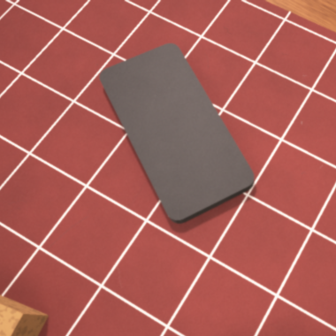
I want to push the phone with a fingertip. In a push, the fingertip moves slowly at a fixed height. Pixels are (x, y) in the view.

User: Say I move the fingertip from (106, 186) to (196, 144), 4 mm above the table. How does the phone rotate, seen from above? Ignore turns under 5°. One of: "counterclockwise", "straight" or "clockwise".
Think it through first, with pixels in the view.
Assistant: In the view, it goes mostly right.
The center of mass is at (174, 127).
The push's line passes below the center of mass.
Pushing right, below the center of mass, turns it counterclockwise.
Answer: counterclockwise
